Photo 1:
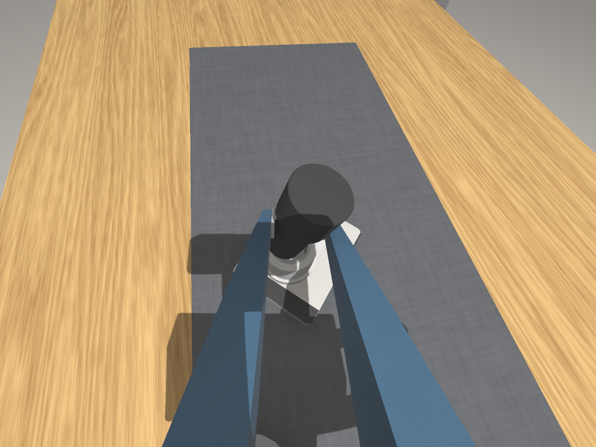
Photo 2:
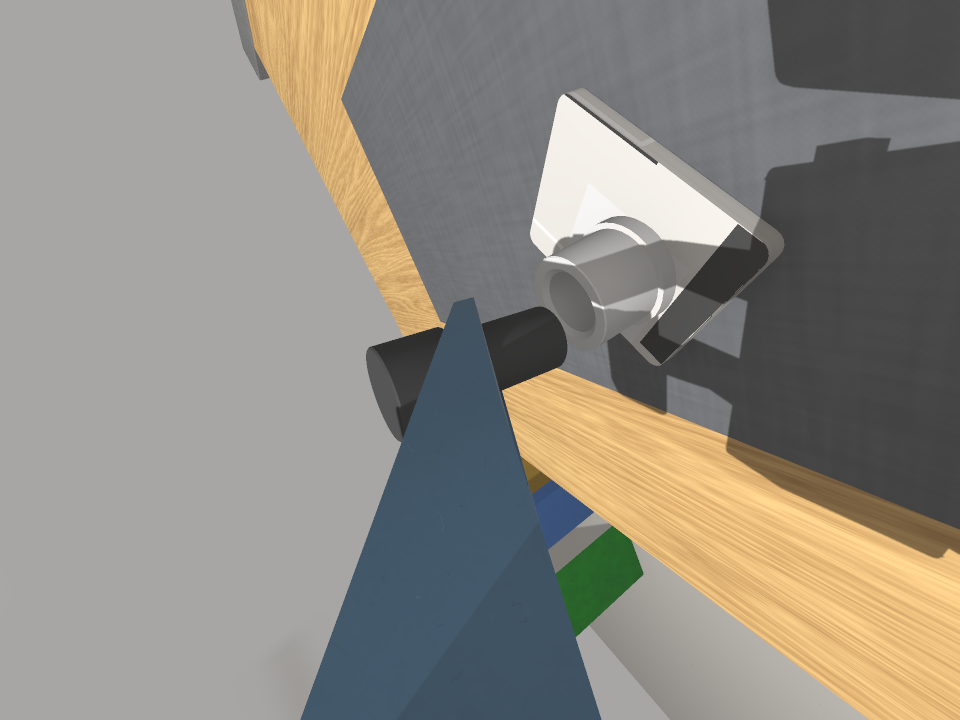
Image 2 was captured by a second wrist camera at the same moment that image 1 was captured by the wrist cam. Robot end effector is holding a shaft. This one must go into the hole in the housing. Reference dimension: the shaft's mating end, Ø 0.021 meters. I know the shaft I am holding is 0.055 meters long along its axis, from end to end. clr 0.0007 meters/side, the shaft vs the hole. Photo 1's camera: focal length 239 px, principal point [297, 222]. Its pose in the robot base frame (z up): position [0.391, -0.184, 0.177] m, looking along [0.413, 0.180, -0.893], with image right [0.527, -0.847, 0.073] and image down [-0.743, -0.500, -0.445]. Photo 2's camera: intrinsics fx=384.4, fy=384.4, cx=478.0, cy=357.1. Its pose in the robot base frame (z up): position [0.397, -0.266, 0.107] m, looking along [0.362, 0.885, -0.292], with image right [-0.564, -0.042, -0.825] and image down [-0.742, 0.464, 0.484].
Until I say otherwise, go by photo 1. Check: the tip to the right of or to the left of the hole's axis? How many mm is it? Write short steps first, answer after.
Tip at [284, 241], hole at [290, 243]
Gap along the axis ≈ 13.7 mm
Pushed straight in, it lands at [284, 249]
Its miss has a component of 5.9 px left
Scale that way ≈ 1.6 px/mm
Offset = 5.9 / 1.6 = 3.7 mm
So: 3.7 mm left
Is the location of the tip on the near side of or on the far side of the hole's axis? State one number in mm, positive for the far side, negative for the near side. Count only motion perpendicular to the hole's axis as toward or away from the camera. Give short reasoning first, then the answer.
Photo 1: tip at [284, 241], hole at [290, 243]
Photo 2: tip at [544, 337], hole at [566, 305]
Let g be the gap along the axis, d the offset away from photo 1's camera, and s the offset to the right in photo 1
s ≈ -3.7 mm
In photo 1 it looks 0.9 mm out along the axis: 0.37 g + 0.93 d + 0.03 s = 0.9
In photo 2 it looks 11.2 mm out along the axis: 0.85 g + 0.4 d - 0.34 s = 11.2
Solving: g = 13.8 mm, d = -4.4 mm
So: -4.4
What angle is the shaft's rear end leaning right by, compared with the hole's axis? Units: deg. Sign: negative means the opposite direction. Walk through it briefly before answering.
Tip at [284, 241]
50 mm back along its center line: [317, 198]
If it were straight, that would be at [288, 192]
The difference has a component of 30.1 px right
At about 2.59 px/mm, that's 30.1 / 2.59 = 11.6 mm
Its rear end leans asin(11.6 / 50) = 13° that way, so its tip points left
So: +13
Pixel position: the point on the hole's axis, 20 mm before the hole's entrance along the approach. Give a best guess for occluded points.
[292, 230]
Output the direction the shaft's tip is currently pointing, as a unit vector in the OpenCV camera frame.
[-0.30, 0.40, 0.87]
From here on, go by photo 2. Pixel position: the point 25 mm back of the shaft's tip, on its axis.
[479, 361]
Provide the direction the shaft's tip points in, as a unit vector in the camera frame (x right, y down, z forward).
[0.85, -0.30, 0.44]
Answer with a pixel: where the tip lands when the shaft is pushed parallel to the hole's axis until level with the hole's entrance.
[576, 318]
